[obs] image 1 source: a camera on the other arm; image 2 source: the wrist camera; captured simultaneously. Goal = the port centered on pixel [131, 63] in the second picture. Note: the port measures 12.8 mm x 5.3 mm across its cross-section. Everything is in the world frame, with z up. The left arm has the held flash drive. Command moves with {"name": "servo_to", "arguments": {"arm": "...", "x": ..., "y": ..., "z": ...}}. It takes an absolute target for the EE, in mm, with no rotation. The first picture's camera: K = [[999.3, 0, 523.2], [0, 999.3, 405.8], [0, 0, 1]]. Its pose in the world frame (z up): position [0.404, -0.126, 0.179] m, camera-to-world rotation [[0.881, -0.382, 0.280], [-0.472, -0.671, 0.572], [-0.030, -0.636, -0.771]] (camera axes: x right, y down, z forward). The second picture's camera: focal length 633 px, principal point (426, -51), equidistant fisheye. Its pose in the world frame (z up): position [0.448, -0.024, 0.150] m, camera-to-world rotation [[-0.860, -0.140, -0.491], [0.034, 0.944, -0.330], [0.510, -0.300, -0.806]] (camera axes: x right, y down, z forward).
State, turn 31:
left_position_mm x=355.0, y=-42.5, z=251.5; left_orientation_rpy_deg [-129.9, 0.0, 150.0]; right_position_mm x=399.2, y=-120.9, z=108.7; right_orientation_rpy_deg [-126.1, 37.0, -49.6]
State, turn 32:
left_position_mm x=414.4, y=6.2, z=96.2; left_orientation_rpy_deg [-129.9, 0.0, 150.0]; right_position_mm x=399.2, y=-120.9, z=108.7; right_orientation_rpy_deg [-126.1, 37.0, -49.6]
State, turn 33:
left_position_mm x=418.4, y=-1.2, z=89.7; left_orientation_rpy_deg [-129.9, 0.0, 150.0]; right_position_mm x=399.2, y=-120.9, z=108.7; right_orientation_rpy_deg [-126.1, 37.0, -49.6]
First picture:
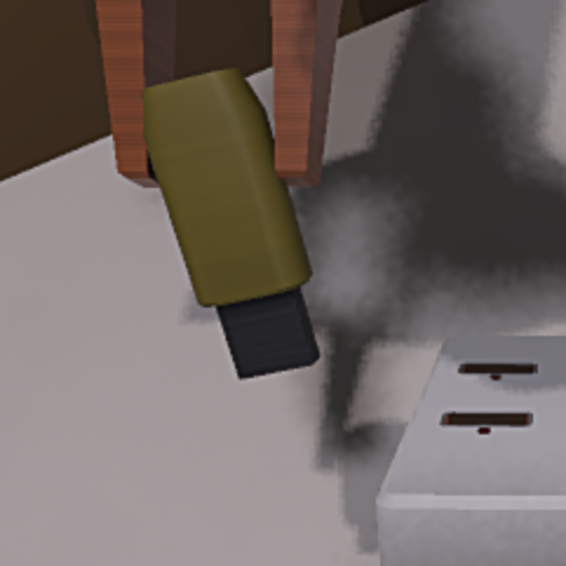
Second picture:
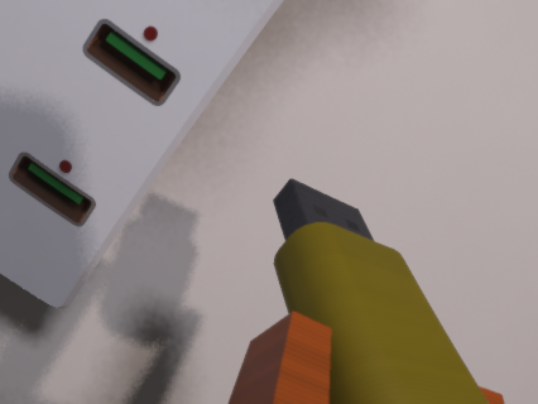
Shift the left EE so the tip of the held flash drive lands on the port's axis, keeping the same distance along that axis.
{"name": "servo_to", "arguments": {"arm": "left", "x": 445.6, "y": -16.3, "z": 89.4}}
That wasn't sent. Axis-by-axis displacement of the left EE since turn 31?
x=63.4, y=41.3, z=-161.8
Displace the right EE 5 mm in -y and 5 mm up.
{"name": "servo_to", "arguments": {"arm": "right", "x": 399.2, "y": -125.9, "z": 113.7}}
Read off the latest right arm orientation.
[-126.1, 37.0, -49.6]
